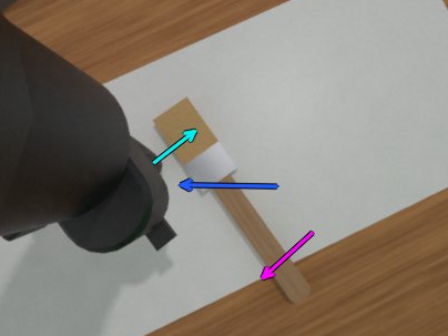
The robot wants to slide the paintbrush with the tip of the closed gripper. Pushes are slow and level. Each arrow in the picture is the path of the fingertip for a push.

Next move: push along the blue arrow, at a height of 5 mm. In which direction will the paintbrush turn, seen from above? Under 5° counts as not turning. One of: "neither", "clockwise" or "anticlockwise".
neither
